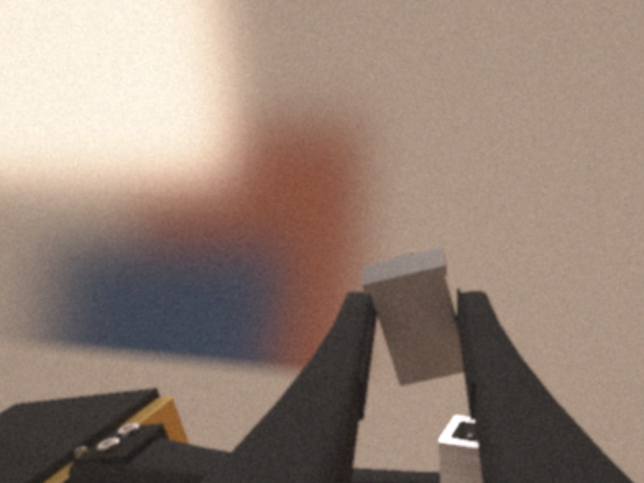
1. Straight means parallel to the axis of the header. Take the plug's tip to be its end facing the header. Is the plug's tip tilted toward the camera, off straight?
No.
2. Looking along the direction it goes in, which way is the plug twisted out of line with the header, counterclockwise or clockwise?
It's twisted 21° counterclockwise out of line.
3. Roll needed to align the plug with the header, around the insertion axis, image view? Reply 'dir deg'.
cw 21
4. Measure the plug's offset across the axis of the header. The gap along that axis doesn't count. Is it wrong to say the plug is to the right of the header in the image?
Yes
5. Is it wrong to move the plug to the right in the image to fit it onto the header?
No
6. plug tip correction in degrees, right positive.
-11
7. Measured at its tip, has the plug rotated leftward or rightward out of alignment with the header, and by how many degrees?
Rightward, 11°
